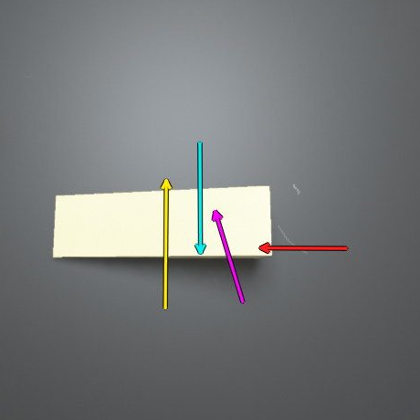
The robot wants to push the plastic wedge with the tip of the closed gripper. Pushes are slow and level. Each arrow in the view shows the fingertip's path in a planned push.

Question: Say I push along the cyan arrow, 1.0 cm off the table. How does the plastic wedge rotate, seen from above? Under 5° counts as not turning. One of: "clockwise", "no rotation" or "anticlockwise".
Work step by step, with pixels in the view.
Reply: The push goes from (199, 143) to (200, 252).
In the view, it goes mostly down.
The center of mass is at (186, 224).
The push's line passes right of the center of mass.
Pushing down, right of the center of mass, turns it clockwise.
Answer: clockwise
